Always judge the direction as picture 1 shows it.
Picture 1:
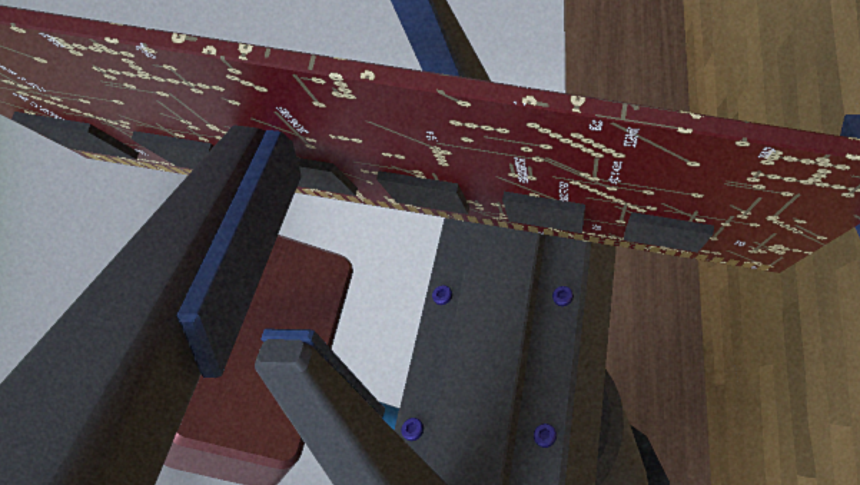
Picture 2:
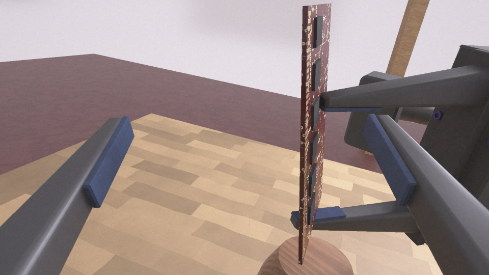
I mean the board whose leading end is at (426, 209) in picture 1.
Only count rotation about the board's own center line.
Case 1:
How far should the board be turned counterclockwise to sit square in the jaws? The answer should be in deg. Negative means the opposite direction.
10
